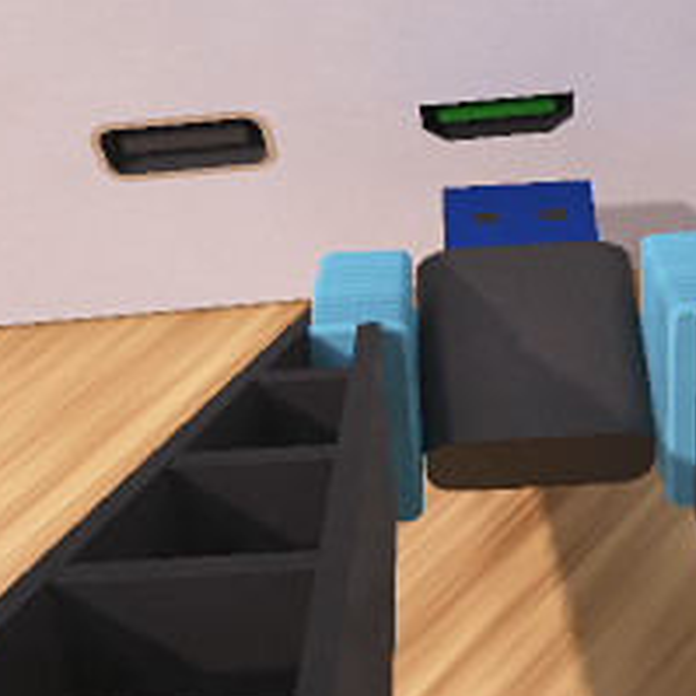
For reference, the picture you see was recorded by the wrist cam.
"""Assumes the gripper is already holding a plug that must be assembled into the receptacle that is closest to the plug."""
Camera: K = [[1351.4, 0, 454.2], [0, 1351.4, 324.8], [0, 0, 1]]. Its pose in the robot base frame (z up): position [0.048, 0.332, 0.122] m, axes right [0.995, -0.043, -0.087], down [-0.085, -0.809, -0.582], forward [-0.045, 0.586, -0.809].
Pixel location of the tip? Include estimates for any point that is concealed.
(515, 197)

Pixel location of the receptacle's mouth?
(497, 118)

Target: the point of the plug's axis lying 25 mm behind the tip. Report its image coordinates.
(536, 420)

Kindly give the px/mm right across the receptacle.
10.4

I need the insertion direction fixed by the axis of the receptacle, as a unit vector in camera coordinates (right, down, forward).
[-0.04, -0.81, 0.59]

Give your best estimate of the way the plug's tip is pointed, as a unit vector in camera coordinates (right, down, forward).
[-0.04, -0.81, 0.59]

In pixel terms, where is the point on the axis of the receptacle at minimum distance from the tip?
(502, 175)

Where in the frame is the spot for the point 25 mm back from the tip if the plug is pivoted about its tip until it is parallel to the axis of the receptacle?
(536, 420)

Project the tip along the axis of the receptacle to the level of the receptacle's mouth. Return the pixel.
(510, 140)

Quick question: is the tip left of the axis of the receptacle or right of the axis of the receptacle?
Right

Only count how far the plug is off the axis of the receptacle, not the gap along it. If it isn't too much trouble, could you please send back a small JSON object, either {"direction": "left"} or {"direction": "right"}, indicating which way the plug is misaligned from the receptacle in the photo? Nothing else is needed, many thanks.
{"direction": "right"}

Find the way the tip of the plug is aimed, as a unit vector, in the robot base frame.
[0.00, 1.00, 0.00]

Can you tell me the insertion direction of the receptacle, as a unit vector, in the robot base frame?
[0.00, 1.00, 0.00]

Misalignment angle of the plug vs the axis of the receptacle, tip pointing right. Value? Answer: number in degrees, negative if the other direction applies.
0

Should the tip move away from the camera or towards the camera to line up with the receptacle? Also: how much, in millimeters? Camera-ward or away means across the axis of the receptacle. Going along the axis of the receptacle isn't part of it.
Towards, 3.4 mm

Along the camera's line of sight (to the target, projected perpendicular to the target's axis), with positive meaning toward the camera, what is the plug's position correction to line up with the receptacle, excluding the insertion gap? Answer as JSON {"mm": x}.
{"mm": 3.4}

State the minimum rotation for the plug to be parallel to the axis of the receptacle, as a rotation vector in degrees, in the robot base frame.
[0, 0, 0]

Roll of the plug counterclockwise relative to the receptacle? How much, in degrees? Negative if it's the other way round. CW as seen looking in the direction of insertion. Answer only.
-3

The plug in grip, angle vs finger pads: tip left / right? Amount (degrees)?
0°
